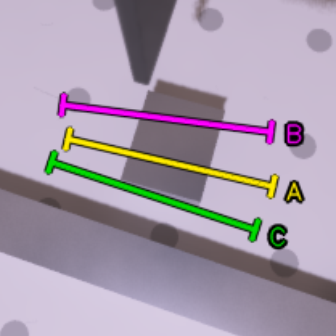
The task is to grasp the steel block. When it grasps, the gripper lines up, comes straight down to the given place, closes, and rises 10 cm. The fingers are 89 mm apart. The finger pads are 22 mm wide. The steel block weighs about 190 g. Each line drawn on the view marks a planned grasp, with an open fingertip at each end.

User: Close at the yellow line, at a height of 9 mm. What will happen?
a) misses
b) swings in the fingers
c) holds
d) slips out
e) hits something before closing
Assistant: c
